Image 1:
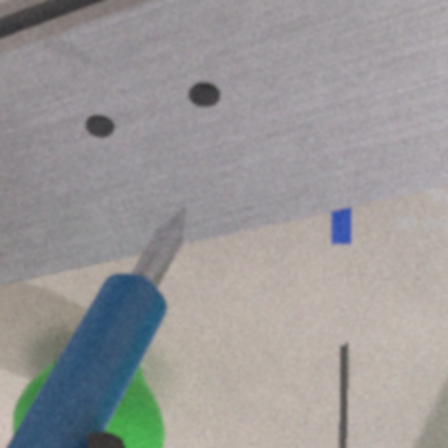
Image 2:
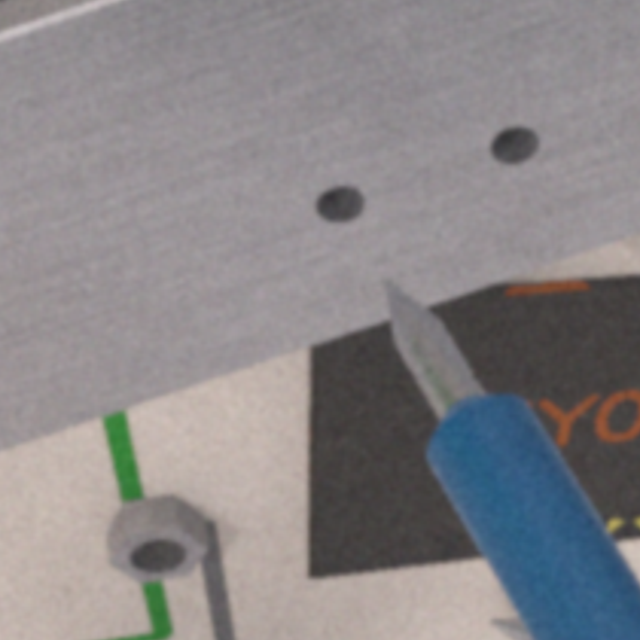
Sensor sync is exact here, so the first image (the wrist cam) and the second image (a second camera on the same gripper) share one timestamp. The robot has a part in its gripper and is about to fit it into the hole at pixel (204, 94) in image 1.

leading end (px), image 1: [184, 209]
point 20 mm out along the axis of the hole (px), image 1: [188, 199]
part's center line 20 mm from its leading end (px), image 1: [122, 320]
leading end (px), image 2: [387, 281]
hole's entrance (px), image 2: [340, 204]
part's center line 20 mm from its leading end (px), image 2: [502, 471]
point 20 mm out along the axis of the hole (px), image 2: [377, 377]
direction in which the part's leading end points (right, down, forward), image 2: [-0.49, -0.73, 0.48]
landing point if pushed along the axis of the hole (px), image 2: [357, 149]
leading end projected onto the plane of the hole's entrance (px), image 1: [196, 129]
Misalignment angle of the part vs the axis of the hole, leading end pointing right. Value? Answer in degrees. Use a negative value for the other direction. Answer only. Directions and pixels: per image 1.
15
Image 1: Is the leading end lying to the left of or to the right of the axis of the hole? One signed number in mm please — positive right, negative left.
0
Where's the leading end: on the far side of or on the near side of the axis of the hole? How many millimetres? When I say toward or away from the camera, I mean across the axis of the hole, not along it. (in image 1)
6 mm to the far side
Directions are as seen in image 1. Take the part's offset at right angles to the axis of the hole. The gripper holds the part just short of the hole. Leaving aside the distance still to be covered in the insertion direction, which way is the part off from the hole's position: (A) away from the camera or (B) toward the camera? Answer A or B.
A
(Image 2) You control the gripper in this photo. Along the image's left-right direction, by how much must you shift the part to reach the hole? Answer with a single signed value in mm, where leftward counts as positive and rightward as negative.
+2 mm
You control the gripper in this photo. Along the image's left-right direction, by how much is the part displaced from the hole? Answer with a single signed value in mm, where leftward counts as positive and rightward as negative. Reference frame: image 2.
-2 mm
